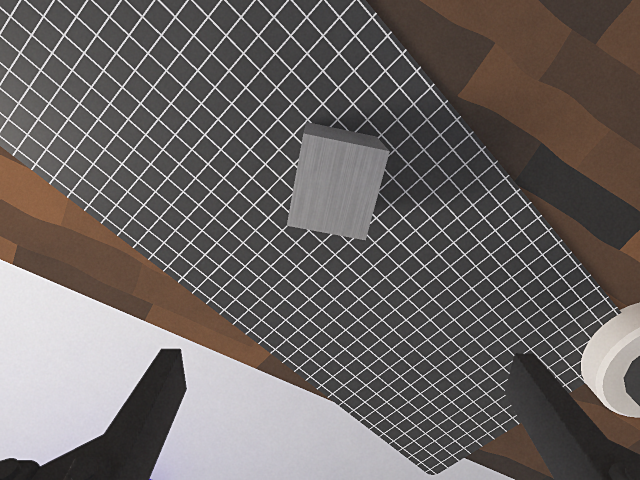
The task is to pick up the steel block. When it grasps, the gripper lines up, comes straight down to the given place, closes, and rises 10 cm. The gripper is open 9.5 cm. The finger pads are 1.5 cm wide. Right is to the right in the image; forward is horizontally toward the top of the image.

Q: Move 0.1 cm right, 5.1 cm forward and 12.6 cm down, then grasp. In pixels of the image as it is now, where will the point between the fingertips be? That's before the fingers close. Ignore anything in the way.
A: (335, 131)

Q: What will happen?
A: It's held firmly, and lifts cleanly.

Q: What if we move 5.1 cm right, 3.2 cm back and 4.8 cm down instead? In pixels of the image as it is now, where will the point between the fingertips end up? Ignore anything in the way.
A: (455, 351)
